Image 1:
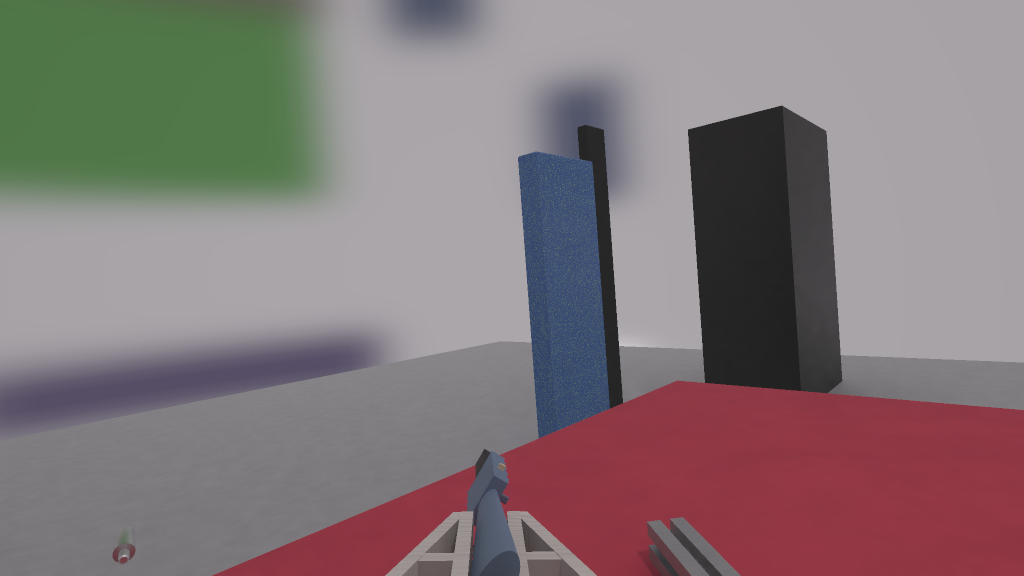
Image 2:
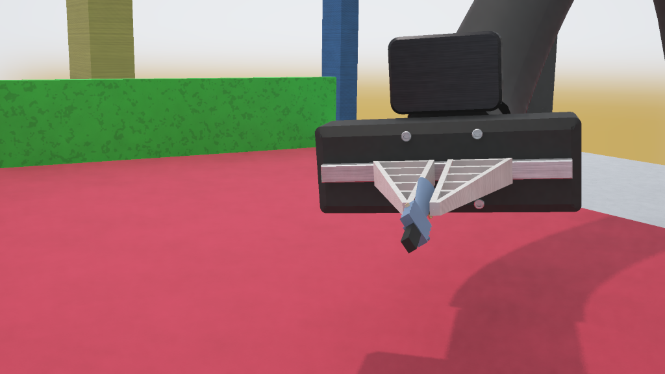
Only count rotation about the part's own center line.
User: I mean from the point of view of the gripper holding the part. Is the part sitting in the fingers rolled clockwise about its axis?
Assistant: Yes
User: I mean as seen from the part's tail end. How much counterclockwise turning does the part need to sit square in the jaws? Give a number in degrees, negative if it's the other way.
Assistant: +31
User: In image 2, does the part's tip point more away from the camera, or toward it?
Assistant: Toward
